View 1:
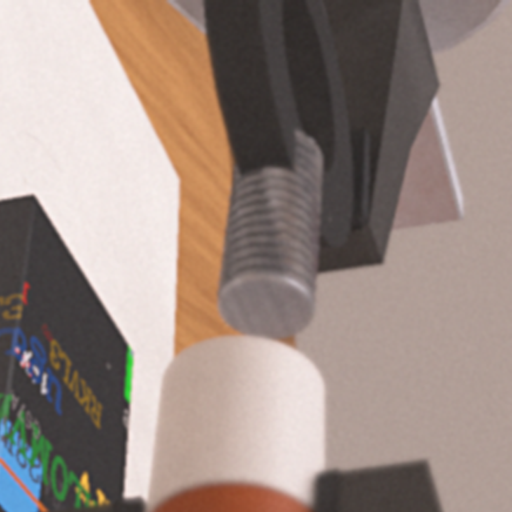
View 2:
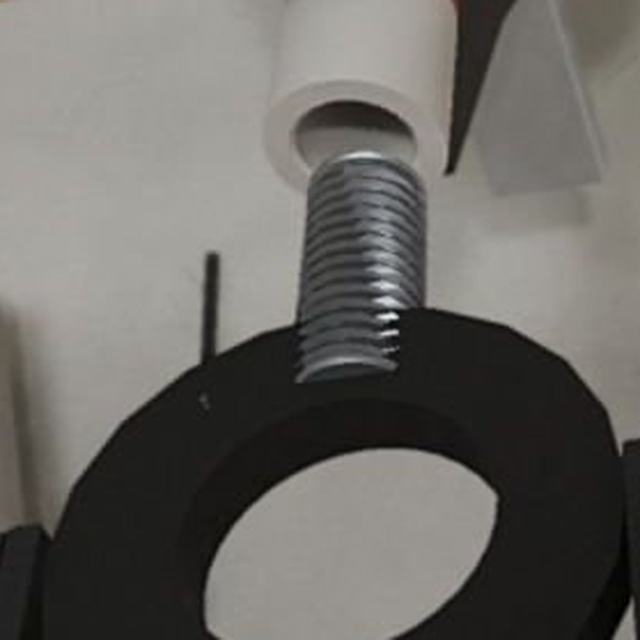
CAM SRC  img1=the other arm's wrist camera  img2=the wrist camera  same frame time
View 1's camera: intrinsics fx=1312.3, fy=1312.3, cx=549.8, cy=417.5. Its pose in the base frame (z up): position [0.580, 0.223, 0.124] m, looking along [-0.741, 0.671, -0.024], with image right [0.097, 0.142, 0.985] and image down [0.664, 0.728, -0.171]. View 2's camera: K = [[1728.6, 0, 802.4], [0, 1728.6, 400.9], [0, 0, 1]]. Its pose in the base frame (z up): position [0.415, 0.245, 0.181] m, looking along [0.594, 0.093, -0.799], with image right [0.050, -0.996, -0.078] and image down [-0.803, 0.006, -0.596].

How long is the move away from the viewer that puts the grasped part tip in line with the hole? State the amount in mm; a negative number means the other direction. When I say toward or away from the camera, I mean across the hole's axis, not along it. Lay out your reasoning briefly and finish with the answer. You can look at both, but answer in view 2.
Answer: View 2: tip at (368, 192), hole at (355, 148)
View 1: tip at (265, 310), hole at (243, 391)
Let g be the gap along the axis, d the offset away from view 2's camera, and s the offset to the right in view 2
s ≈ 1.1 mm
In view 2 it looks 2.8 mm out along the axis: 0.7 g + 0.71 d = 2.8
In view 1 it looks 6.7 mm out along the axis: 0.74 g - 0.43 d + 0.51 s = 6.7
Solving: g = 6.7 mm, d = -2.7 mm
Final answer: 2.7
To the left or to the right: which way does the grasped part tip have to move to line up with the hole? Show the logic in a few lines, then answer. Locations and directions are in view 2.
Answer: Tip at (368, 192), hole at (355, 148)
Gap along the axis ≈ 6.7 mm
Pushed straight in, it lands at (375, 122)
Its miss has a component of 17.2 px to the right
Scale that way ≈ 14.94 px/mm
Offset = 17.2 / 14.94 = 1.2 mm
Final answer: Left
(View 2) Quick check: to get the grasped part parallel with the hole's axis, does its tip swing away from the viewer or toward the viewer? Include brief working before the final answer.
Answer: Tip at (368, 192)
30 mm back along its center line: (347, 560)
If it were straight, that would be at (326, 576)
The difference has a component of 17.3 px toward the viewer
At about 9.63 px/mm, that's 17.3 / 9.63 = 1.8 mm
Its tail end leans asin(1.8 / 30) = 3° that way, so its tip points away from the viewer
Final answer: Toward
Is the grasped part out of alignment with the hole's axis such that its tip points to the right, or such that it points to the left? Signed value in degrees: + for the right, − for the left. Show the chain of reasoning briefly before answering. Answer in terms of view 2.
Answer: Tip at (368, 192)
30 mm back along its center line: (347, 560)
If it were straight, that would be at (326, 576)
The difference has a component of 18.6 px to the right
At about 18.58 px/mm, that's 18.6 / 18.58 = 1.0 mm
Its tail end leans asin(1.0 / 30) = 2° that way, so its tip points to the left
Final answer: -2
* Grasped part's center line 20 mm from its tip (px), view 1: (280, 146)
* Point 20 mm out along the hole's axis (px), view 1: (254, 225)
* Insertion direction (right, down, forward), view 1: [0.10, 0.75, -0.65]
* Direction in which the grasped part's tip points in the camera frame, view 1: [0.07, 0.79, -0.61]
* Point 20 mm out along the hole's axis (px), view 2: (329, 371)
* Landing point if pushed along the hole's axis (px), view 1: (262, 370)
